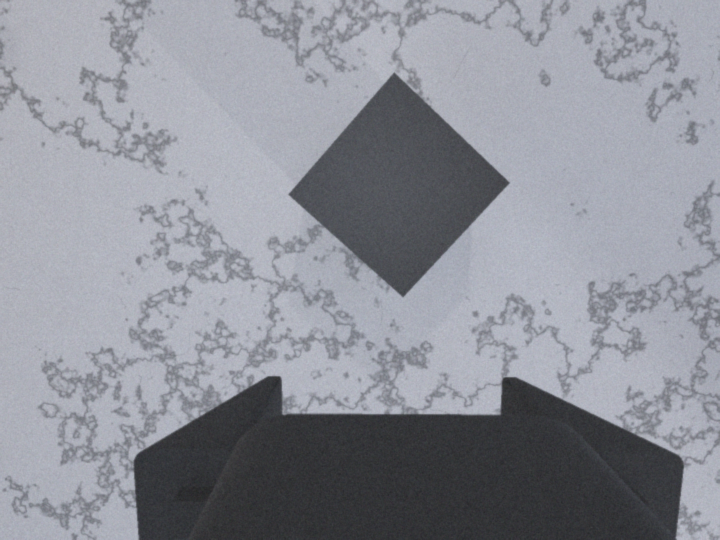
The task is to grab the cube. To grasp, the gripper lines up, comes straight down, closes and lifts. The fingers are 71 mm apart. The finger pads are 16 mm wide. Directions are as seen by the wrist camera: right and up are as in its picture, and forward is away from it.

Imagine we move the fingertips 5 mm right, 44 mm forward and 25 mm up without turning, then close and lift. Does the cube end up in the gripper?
No

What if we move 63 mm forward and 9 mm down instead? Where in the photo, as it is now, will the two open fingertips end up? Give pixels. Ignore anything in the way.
(304, 382) and (460, 382)

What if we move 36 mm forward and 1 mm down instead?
(296, 377) and (474, 378)
